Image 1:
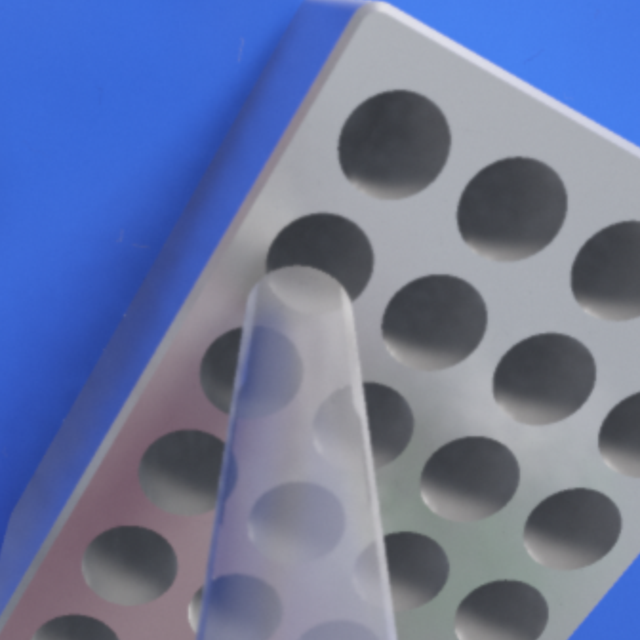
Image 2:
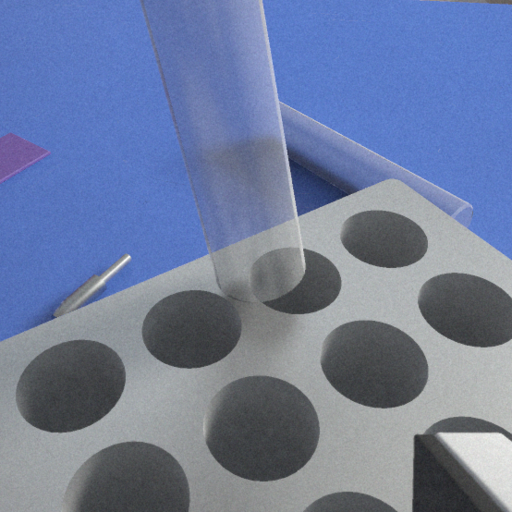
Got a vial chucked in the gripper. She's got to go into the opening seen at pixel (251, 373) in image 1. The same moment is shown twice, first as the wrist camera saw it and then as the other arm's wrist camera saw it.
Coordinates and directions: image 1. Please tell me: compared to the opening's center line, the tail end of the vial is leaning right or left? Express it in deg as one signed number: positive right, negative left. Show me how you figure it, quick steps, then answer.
Tip at (298, 311)
50 mm back along its center line: (297, 451)
If it were straight, that would be at (354, 444)
The difference has a component of 56.8 px left
At about 6.26 px/mm, that's 56.8 / 6.26 = 9.1 mm
Its tail end leans asin(9.1 / 50) = 10° that way, so its tip points right
Answer: -10

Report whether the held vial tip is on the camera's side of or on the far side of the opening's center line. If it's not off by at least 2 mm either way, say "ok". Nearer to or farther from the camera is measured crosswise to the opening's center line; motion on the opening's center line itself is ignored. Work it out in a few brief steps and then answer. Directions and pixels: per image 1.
Image 1: tip at (298, 311), opening at (251, 373)
Image 2: tip at (260, 272), opening at (191, 326)
Let g be the gap along the axis, d the offset away from image 1's camera, and s the offset to the right in image 1
s ≈ 14.6 mm
In image 1 it looks -10.7 mm out along the axis: 0.5 g + 0.87 d - 0.07 s = -10.7
In image 2 it looks 11.8 mm out along the axis: 0.65 g - 0.72 d - 0.25 s = 11.8
Solving: g = 7.0 mm, d = -15.1 mm
Answer: camera's side
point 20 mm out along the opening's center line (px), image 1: (262, 419)
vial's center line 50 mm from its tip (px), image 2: (222, 98)
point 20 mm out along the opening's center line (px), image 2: (187, 269)
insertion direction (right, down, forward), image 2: [0.02, 0.79, 0.61]
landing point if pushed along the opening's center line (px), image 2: (260, 291)
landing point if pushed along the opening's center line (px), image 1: (293, 299)

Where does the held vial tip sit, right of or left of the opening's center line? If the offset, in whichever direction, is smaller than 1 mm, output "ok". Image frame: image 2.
right

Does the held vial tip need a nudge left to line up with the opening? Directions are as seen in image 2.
yes

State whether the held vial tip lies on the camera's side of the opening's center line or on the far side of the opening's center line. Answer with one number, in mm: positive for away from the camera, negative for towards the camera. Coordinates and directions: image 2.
11.2
